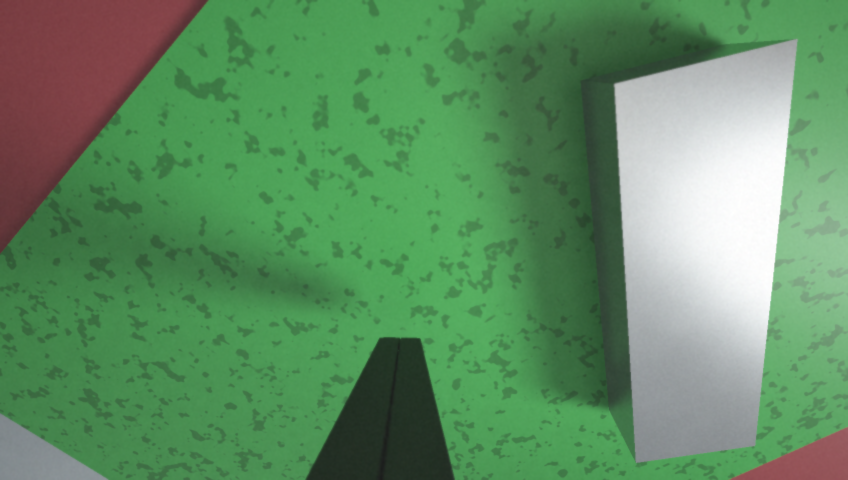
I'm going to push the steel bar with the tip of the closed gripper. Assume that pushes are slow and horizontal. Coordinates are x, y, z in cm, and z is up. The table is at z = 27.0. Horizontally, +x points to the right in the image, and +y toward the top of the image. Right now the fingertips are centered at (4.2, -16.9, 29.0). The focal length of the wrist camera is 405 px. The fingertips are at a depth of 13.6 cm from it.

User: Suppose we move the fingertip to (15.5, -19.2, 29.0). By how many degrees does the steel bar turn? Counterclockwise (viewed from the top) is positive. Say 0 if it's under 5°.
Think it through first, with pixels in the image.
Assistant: The push goes from (400, 347) to (723, 404).
In the image, it goes mostly right.
The center of mass is at (675, 279). Projected to the push's height, it's at (688, 290).
The push's line passes below the center of mass.
Pushing right, below the center of mass, turns it counterclockwise.
Answer: 29
